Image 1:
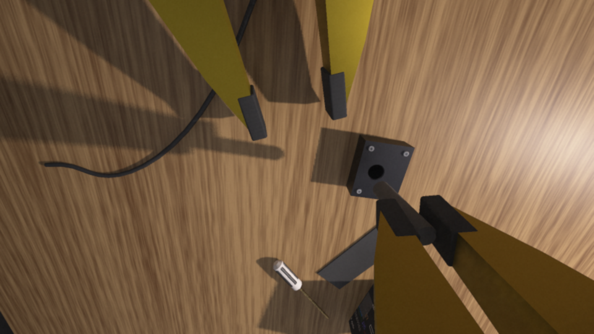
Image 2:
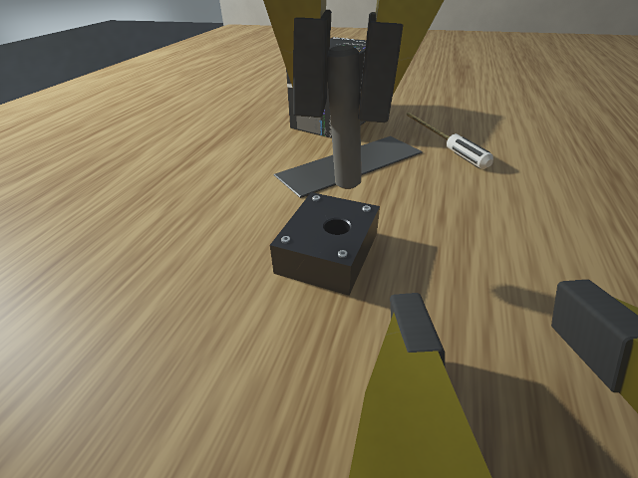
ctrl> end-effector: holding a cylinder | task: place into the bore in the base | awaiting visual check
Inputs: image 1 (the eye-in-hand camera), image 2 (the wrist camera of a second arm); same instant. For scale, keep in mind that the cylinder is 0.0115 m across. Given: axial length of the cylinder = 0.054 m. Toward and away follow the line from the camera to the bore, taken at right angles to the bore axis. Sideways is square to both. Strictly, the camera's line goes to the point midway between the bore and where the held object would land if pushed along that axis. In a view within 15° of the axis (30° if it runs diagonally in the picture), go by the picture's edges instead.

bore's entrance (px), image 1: (375, 172)
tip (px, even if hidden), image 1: (379, 187)
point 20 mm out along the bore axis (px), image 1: (385, 183)
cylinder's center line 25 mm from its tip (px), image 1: (397, 206)
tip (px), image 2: (348, 184)
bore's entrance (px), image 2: (337, 226)
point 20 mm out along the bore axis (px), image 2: (337, 190)
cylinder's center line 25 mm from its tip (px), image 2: (345, 129)
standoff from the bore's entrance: 22 mm
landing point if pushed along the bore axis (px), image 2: (346, 224)
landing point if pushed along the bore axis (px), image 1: (370, 174)
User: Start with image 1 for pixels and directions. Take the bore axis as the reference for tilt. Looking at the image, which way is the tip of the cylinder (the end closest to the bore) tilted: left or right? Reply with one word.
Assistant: left
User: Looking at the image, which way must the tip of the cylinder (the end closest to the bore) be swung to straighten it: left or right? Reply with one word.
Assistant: right
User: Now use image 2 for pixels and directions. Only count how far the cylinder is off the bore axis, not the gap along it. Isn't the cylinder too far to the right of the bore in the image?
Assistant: Yes
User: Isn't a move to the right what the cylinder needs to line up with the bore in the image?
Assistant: No
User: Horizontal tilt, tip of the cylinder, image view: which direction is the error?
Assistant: Right
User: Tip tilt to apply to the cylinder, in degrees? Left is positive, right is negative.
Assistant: +4°
